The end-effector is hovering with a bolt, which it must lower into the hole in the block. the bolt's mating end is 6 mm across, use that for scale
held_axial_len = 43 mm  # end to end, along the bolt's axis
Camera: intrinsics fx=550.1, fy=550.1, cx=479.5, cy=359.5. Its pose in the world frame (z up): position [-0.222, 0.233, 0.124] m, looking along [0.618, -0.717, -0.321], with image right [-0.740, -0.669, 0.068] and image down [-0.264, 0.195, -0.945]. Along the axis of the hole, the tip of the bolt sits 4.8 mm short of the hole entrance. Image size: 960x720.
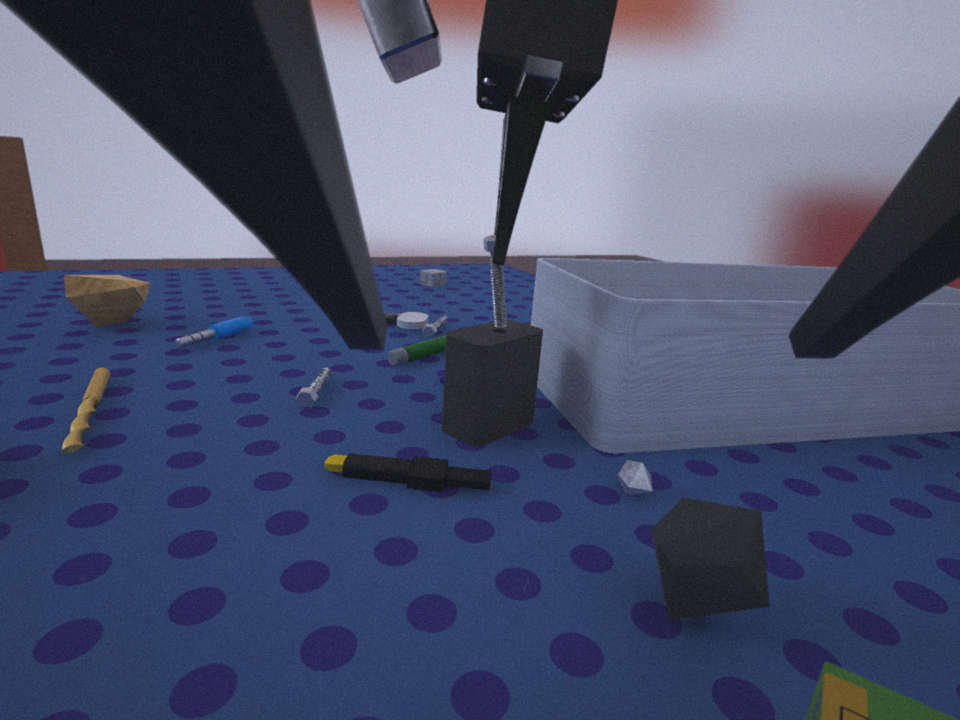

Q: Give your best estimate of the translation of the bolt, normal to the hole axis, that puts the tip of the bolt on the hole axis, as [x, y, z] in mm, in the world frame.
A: [5.9, -6.9, 0.0]
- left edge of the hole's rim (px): (493, 330)
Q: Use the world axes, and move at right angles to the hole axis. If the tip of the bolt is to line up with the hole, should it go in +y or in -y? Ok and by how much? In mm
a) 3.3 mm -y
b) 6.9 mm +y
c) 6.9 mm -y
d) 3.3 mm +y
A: c
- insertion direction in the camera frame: [-0.07, 0.94, 0.32]
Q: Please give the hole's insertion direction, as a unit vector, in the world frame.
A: [0.00, 0.00, -1.00]
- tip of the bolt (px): (500, 326)
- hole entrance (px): (499, 330)
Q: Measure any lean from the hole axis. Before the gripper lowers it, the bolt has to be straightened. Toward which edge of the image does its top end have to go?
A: Right
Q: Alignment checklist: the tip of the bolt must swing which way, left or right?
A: left
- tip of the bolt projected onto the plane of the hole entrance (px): (499, 335)
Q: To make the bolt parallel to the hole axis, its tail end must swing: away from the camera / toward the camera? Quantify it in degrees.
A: away, 7°
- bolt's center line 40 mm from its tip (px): (495, 242)
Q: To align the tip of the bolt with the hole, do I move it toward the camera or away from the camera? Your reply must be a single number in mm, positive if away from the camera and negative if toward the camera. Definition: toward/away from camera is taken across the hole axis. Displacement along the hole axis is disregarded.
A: +9.1
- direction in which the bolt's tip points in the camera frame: [0.07, 0.91, 0.42]
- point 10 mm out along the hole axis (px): (501, 311)
